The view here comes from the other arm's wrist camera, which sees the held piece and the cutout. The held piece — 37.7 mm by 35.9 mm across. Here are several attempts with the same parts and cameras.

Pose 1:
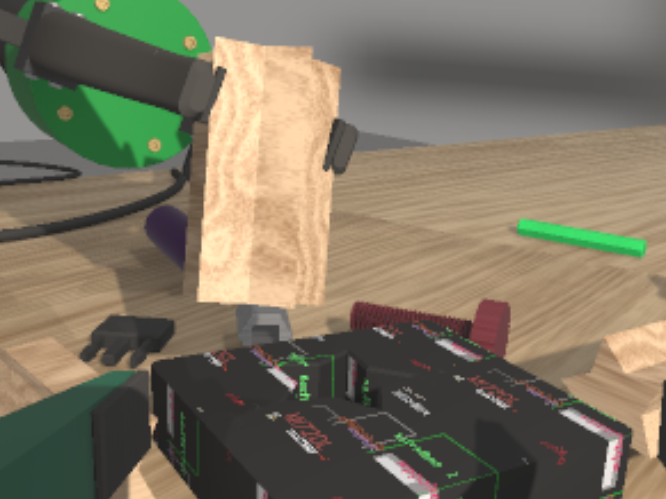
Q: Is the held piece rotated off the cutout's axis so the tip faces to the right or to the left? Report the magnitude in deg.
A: left, 2°
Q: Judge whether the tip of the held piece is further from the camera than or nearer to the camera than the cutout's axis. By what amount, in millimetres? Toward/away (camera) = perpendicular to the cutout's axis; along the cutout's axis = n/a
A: nearer, 10 mm
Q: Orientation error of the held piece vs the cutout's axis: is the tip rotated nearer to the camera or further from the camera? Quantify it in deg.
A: nearer, 15°
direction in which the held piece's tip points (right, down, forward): [-0.08, 1.00, 0.05]

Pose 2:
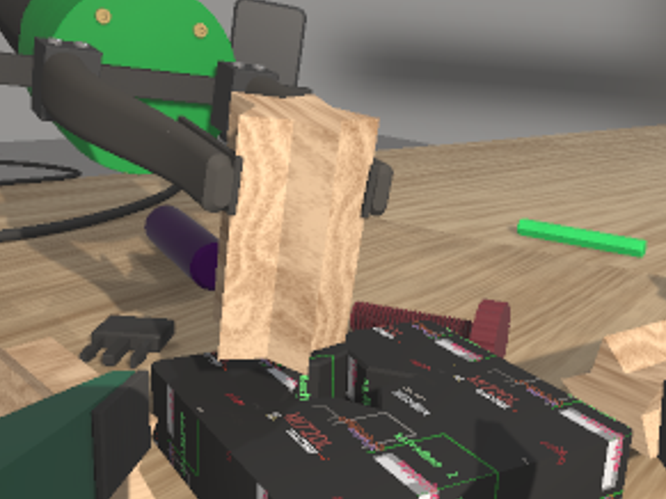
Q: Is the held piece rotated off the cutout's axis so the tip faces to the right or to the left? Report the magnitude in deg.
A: left, 5°
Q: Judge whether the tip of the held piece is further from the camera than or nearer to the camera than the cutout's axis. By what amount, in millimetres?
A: nearer, 5 mm
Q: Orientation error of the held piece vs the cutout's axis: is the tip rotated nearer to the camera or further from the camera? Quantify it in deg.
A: further, 8°
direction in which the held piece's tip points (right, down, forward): [-0.17, 0.90, 0.41]

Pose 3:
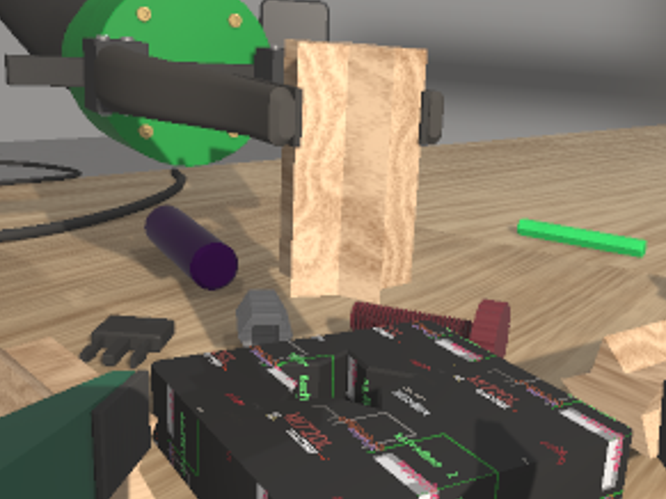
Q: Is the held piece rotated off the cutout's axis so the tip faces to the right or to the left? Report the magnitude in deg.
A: 0°
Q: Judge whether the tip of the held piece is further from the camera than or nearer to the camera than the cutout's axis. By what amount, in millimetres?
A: further, 1 mm
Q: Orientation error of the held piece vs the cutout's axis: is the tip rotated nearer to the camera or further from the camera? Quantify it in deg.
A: 0°
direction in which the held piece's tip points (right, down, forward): [-0.07, 0.95, 0.30]

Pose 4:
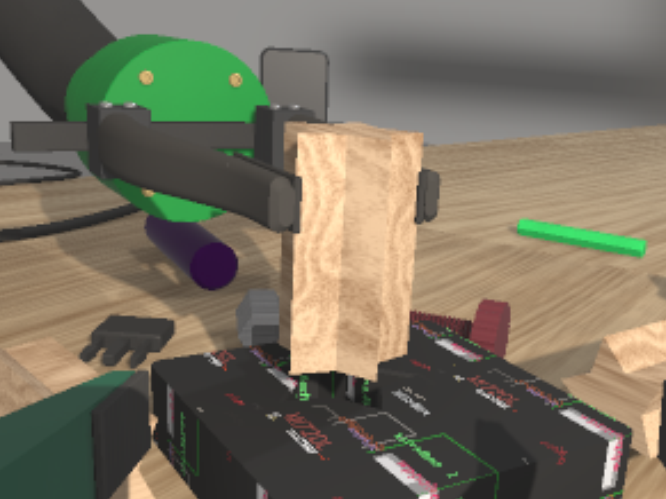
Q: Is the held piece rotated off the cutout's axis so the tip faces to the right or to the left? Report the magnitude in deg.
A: 0°
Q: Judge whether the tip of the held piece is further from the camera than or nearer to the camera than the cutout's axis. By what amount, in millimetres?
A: 0 mm
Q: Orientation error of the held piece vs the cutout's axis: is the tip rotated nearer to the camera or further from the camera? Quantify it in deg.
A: 0°
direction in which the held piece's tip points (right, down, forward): [-0.07, 0.95, 0.30]

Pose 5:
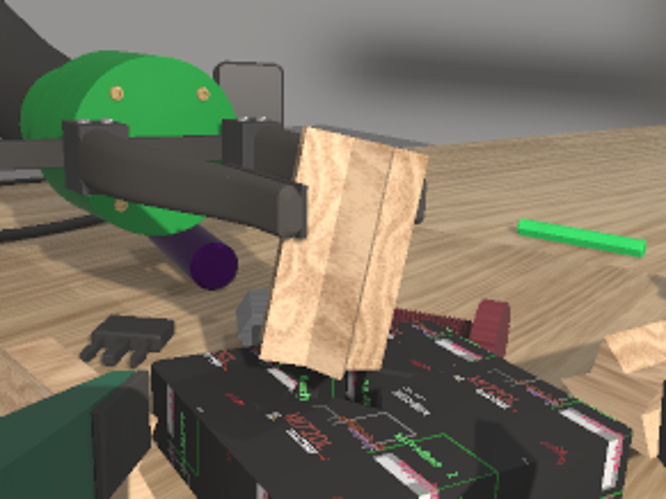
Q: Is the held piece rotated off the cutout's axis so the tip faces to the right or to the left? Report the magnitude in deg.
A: left, 9°
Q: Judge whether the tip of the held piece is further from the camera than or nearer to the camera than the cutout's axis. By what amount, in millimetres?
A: further, 4 mm
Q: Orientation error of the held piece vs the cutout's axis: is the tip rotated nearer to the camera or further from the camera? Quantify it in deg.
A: nearer, 8°
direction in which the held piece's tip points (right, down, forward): [-0.22, 0.96, 0.15]

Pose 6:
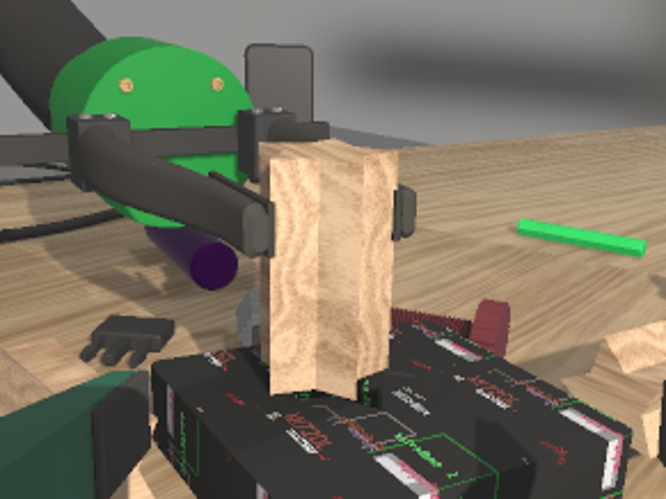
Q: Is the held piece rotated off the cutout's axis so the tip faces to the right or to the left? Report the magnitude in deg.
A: right, 1°
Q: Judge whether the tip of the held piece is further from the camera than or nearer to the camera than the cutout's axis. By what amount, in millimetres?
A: further, 1 mm
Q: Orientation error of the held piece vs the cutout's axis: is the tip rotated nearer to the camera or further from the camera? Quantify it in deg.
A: further, 2°
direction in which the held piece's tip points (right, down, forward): [-0.06, 0.94, 0.34]

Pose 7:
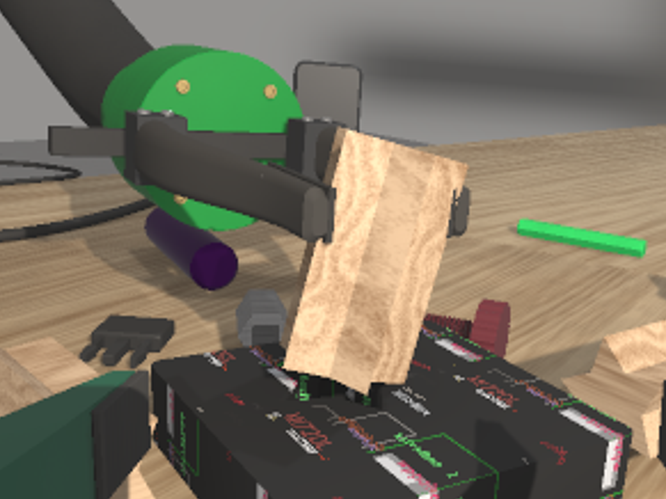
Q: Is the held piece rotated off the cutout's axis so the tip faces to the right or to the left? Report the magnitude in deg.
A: left, 12°
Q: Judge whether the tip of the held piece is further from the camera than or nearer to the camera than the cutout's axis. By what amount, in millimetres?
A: nearer, 6 mm
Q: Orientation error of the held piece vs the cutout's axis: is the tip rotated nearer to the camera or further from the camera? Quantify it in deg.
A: nearer, 7°
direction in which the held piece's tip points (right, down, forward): [-0.28, 0.95, 0.16]
